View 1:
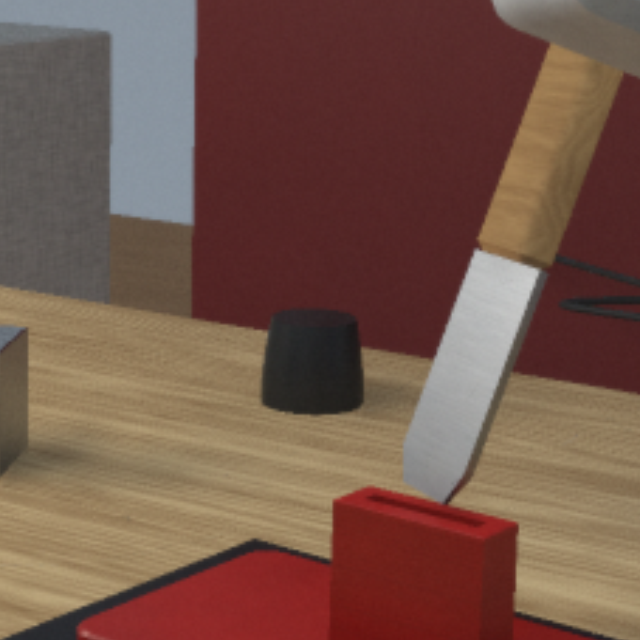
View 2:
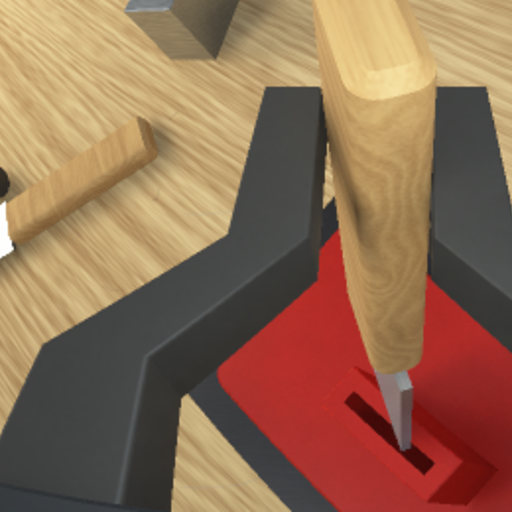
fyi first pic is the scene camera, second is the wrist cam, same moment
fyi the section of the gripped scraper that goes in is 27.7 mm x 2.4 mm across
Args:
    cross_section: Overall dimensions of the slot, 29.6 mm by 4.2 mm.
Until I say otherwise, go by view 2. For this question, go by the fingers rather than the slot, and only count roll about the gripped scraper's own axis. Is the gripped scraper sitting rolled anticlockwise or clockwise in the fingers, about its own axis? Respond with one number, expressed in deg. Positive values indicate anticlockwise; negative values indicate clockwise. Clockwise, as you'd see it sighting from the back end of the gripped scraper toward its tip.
17

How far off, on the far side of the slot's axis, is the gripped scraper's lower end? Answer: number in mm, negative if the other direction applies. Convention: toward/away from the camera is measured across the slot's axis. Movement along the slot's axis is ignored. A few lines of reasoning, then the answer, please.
View 2: tip at [389, 407], slot at [387, 432]
View 1: tip at [424, 493], slot at [424, 510]
Let g be the gap along the axis, d the offset away from view 2's camera, and s the offset downward in view 2
s ≈ -6.2 mm
In view 2 it looks 1.8 mm out along the axis: 0.38 g + 0.92 d + 0.04 s = 1.8
In view 1 it looks 3.7 mm out along the axis: 0.95 g + 0.06 d - 0.3 s = 3.7
Solving: g = 1.8 mm, d = 1.5 mm
Answer: 1.5

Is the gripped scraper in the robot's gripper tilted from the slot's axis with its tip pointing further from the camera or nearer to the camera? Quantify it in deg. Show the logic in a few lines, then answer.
Tip at [389, 407]
50 mm back along its center line: [384, 334]
If it were straight, that would be at [297, 368]
The difference has a component of 60.3 px nearer to the camera
At about 4.58 px/mm, that's 60.3 / 4.58 = 13.2 mm
Its back end leans asin(13.2 / 50) = 15° that way, so its tip points further from the camera
Answer: 15 deg further

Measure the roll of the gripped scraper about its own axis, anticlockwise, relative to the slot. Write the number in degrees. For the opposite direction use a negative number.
-28

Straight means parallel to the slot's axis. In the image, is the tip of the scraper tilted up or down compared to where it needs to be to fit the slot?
down

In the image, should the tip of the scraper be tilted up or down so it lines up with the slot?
up
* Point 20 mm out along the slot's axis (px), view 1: [428, 421]
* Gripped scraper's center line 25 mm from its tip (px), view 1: [464, 387]
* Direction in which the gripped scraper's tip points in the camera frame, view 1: [-0.35, 0.94, 0.02]
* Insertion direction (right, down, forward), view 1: [-0.03, 0.98, 0.20]
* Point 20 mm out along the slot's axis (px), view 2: [356, 421]
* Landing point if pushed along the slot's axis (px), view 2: [391, 408]
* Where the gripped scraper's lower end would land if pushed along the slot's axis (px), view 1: [424, 501]
